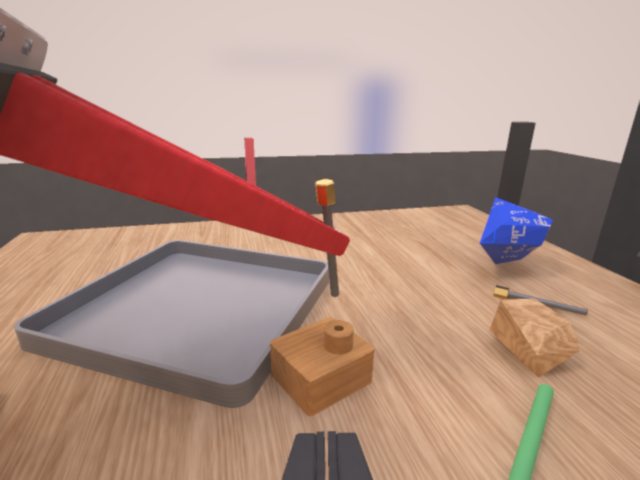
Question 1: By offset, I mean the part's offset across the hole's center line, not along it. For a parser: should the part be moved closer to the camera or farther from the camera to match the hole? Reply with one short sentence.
It should be moved closer to the camera.
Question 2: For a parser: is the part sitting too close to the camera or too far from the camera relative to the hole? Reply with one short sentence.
It is too far from the camera.
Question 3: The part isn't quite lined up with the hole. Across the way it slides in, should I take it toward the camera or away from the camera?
toward
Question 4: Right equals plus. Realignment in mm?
2.3 mm
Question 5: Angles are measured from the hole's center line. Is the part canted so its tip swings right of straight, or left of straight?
Right
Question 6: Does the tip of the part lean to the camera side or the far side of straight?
It leans to the far side, by 3°.
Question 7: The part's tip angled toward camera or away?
away
